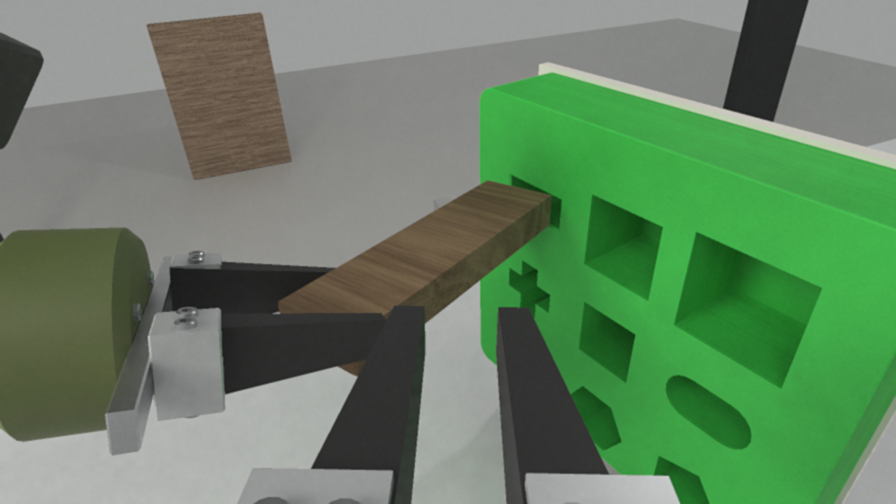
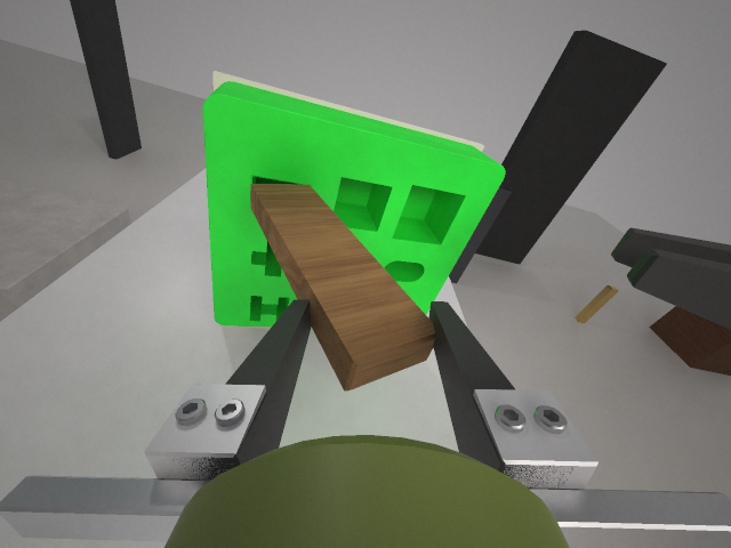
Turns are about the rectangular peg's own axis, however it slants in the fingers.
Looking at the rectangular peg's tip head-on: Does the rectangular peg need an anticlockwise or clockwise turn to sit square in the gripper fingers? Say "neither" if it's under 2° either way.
Clockwise
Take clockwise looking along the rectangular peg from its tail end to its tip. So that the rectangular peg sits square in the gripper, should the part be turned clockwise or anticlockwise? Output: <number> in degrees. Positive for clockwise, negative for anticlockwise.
-14.3
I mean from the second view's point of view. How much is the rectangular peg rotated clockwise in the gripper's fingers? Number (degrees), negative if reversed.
+14.3
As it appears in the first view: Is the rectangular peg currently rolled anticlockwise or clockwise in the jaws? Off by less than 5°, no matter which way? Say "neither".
Clockwise
